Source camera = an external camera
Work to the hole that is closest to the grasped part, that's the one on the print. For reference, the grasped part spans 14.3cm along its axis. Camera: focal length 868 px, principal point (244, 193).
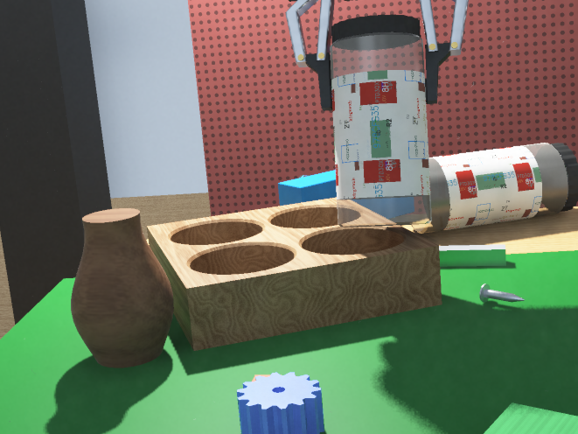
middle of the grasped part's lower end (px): (384, 225)
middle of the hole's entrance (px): (352, 239)
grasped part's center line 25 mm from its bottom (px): (383, 189)
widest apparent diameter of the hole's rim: 102 px
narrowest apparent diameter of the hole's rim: 27 px
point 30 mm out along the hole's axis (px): (349, 198)
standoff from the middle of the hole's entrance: 9 mm
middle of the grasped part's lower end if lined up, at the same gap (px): (351, 226)
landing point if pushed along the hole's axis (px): (385, 237)
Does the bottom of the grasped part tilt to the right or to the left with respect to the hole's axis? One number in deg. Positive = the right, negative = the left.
-1
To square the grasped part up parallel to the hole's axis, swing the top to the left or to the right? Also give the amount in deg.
left, 1°
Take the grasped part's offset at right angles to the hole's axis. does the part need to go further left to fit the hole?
yes
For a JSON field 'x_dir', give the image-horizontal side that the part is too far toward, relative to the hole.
right
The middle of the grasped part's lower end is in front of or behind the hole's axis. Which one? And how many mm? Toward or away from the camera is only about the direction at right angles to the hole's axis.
Can't tell exactly from this view: somewhere between 7 mm in front and 5 mm behind. I'd look again from closer, or from another side.
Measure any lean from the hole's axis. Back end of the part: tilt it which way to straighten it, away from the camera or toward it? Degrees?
Toward the camera, 14°
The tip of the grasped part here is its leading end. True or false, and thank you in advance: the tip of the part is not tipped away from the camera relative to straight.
True
